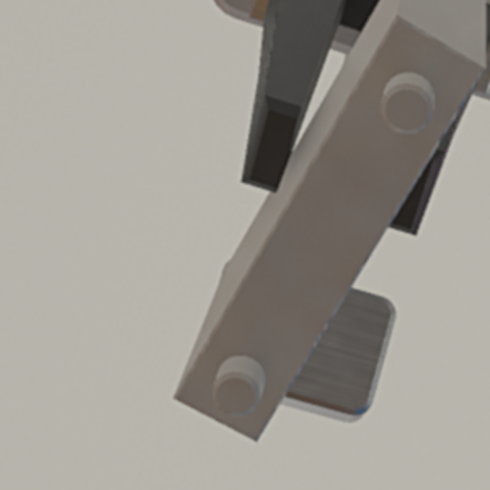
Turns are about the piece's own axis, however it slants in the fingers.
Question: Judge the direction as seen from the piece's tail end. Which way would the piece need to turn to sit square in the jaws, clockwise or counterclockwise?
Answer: clockwise
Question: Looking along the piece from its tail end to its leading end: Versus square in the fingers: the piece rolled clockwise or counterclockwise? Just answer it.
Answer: counterclockwise
